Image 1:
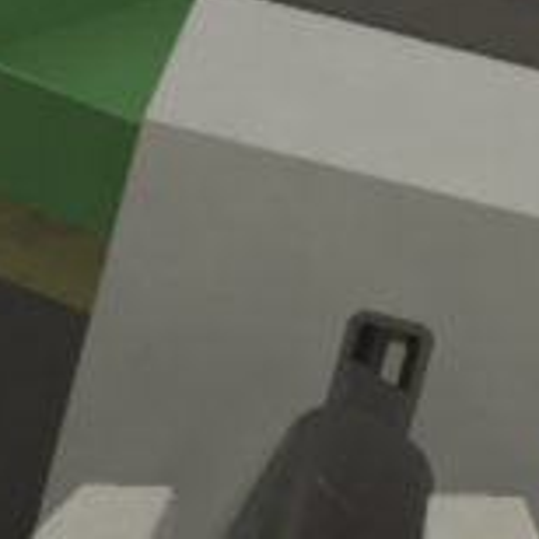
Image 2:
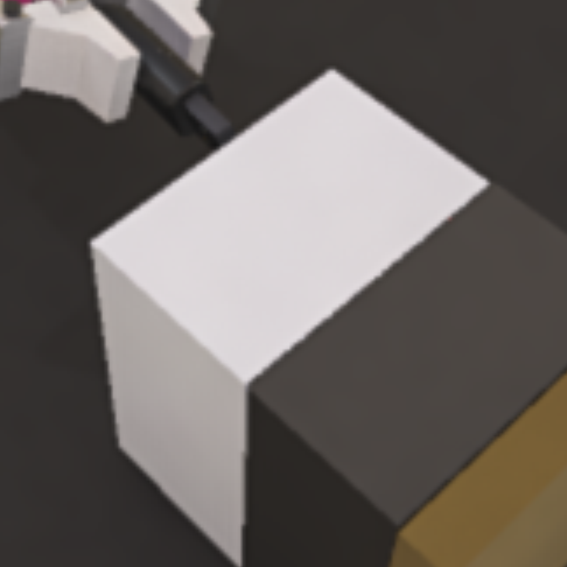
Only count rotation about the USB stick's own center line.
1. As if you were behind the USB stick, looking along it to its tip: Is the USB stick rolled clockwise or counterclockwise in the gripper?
clockwise

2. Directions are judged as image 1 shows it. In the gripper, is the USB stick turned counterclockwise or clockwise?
clockwise

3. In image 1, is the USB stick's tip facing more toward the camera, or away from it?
away
